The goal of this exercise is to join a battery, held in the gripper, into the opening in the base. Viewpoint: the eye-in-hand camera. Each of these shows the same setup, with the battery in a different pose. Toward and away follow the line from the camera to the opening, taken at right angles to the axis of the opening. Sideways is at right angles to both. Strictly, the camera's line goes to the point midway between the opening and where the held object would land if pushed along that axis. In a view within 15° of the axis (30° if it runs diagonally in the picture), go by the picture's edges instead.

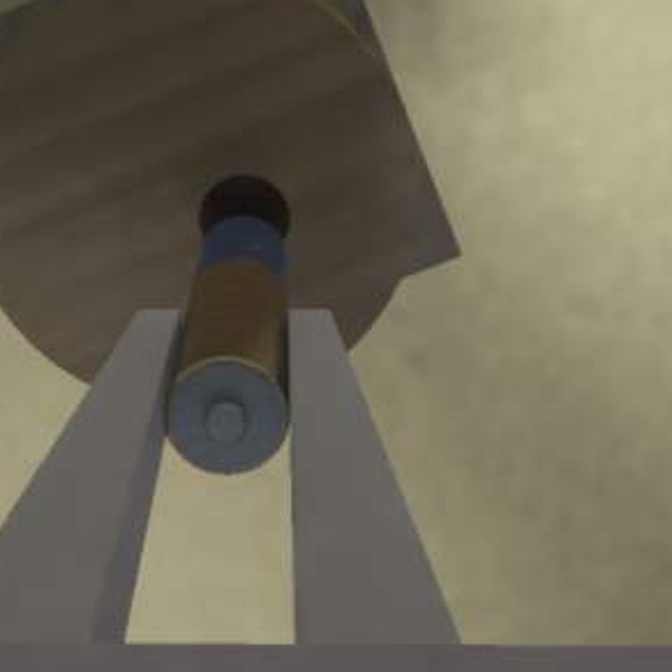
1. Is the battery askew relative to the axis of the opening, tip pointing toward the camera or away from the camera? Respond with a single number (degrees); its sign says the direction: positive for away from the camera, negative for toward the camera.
0
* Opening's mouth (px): [244, 219]
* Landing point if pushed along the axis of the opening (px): [245, 236]

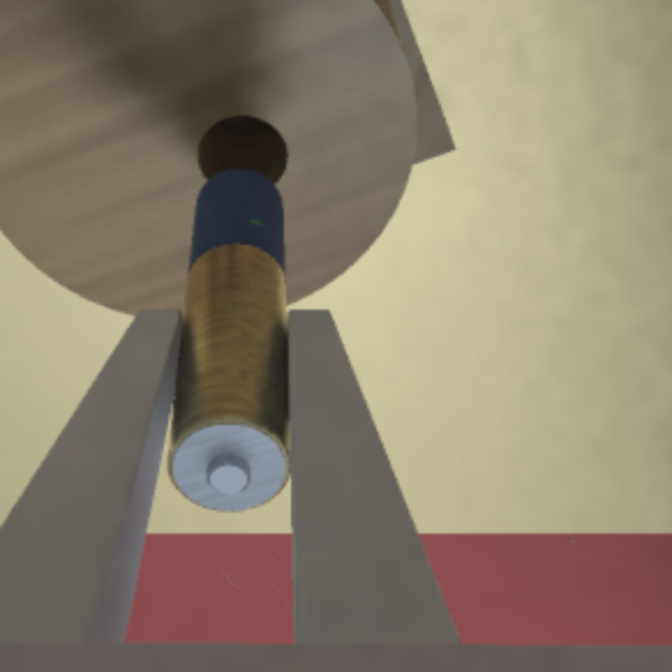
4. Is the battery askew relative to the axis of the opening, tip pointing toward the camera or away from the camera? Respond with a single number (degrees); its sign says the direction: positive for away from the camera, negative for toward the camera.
0
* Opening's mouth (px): [242, 156]
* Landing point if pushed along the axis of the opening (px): [241, 159]

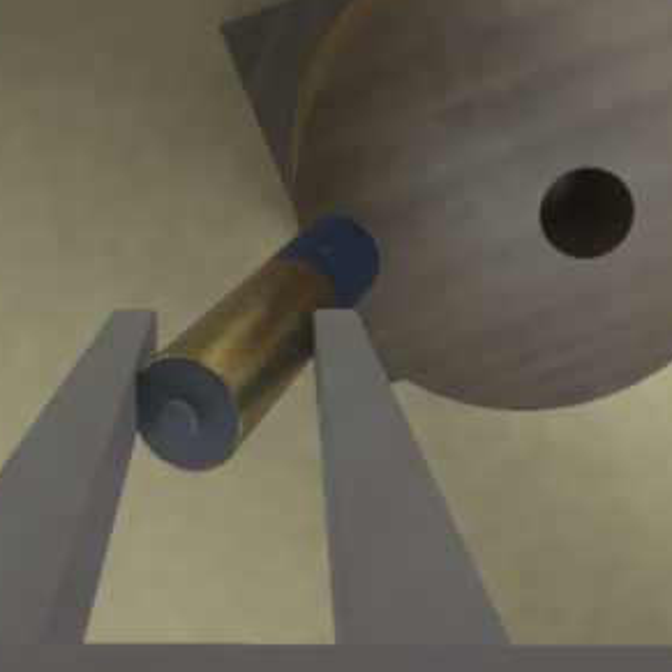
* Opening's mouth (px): [586, 213]
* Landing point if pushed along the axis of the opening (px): [335, 242]

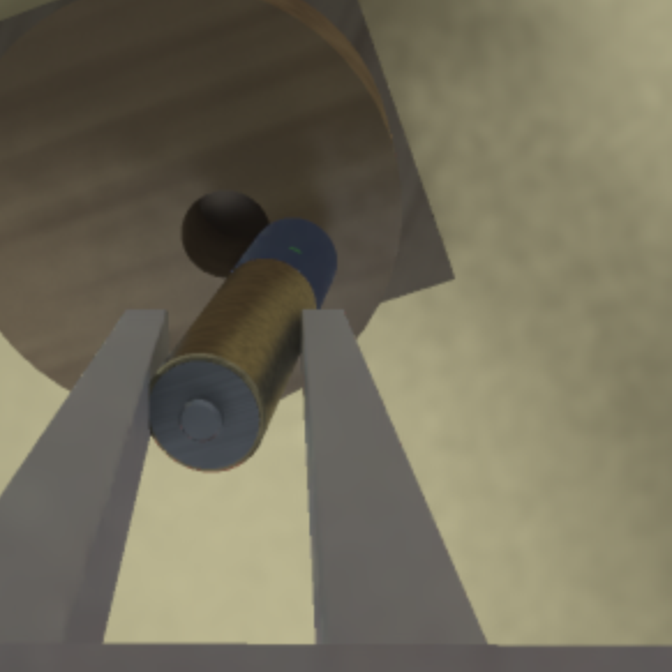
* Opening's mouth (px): [226, 234]
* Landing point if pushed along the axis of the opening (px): [297, 238]

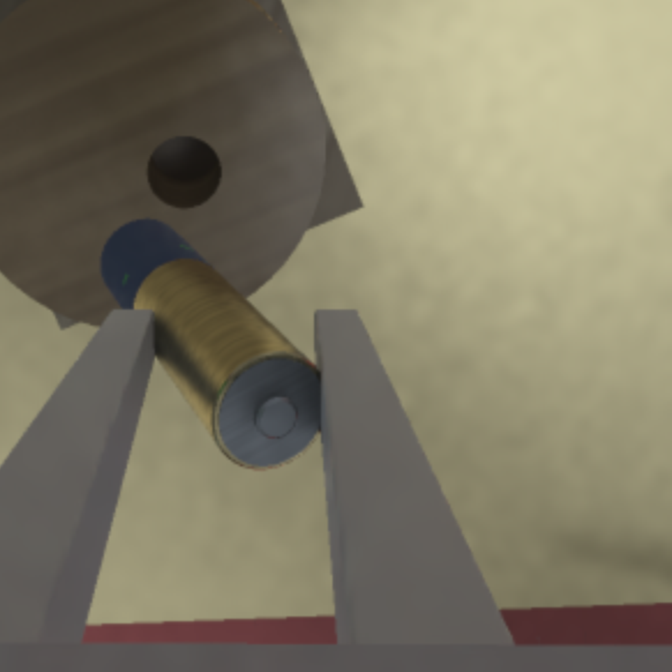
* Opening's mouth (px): [184, 172]
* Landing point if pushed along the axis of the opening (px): [155, 178]
